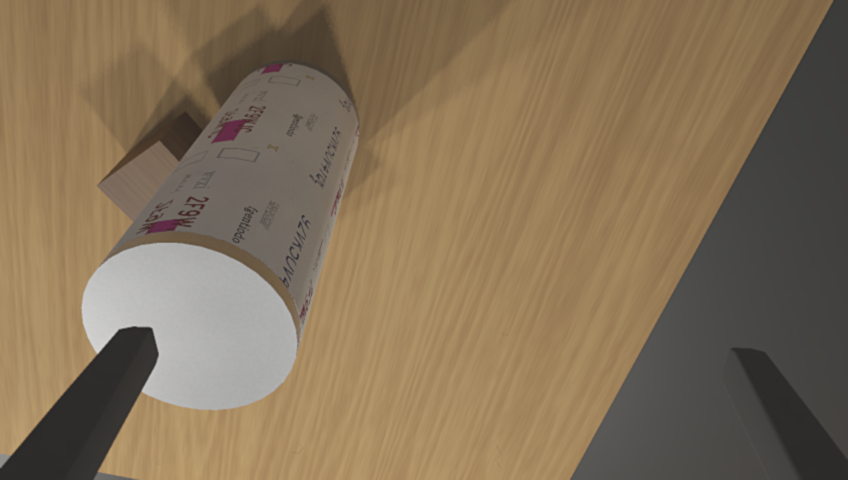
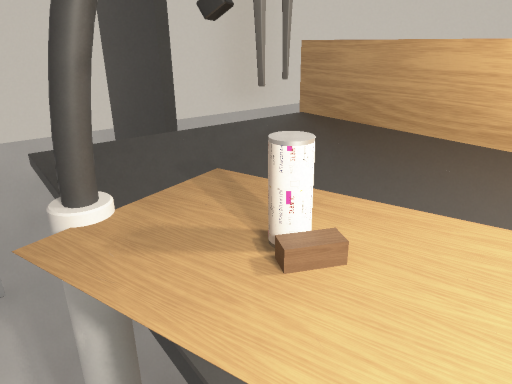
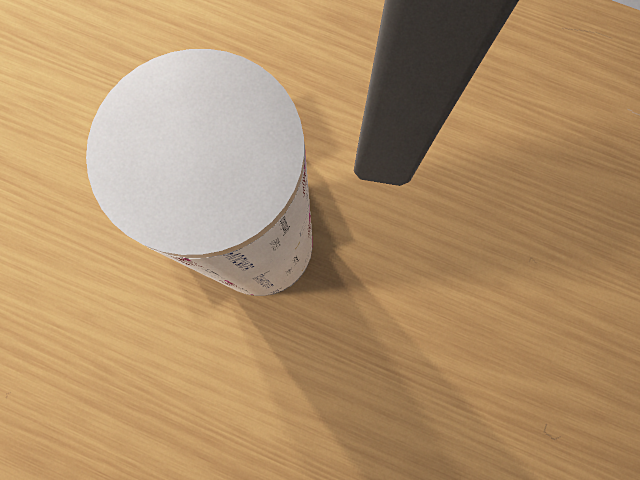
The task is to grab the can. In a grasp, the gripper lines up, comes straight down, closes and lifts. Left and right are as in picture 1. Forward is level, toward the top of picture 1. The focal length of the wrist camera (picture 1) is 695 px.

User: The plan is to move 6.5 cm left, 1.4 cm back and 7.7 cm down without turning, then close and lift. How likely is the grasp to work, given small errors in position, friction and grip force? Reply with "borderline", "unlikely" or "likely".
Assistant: unlikely

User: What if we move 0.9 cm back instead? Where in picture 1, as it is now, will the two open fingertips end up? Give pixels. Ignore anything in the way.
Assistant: [167, 384] and [712, 404]

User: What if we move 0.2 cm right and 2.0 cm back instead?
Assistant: [193, 433] and [711, 453]

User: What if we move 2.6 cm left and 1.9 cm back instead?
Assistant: [29, 425] and [542, 445]

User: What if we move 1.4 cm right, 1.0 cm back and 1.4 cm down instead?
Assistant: [275, 336] and [767, 354]

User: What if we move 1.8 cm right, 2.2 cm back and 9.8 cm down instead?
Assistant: [357, 178] and [658, 187]

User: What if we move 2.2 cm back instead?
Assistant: [182, 440] and [695, 460]
